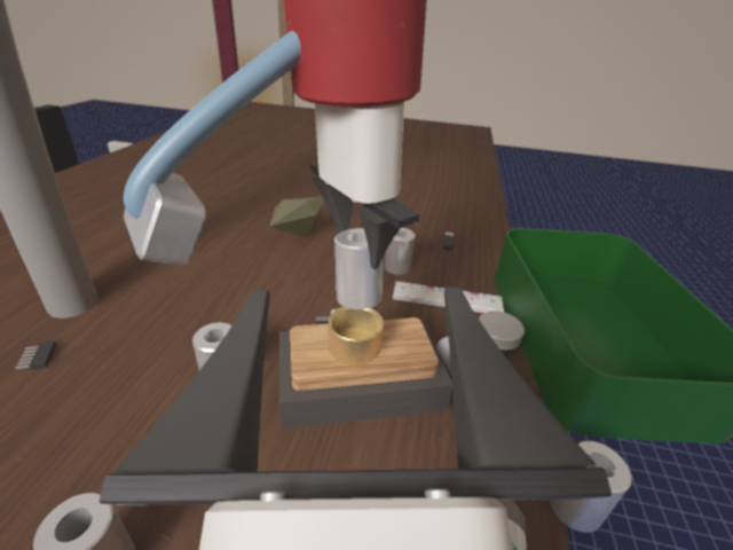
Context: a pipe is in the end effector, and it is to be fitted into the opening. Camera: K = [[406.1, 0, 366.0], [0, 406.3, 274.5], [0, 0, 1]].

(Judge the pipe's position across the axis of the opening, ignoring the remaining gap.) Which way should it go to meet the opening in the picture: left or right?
Left
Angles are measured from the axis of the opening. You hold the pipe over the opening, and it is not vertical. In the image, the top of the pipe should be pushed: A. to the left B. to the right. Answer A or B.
B
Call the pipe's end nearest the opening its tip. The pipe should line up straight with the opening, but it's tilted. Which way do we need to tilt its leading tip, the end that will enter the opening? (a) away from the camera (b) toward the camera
a
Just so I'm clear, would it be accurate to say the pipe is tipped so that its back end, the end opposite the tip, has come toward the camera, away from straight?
No
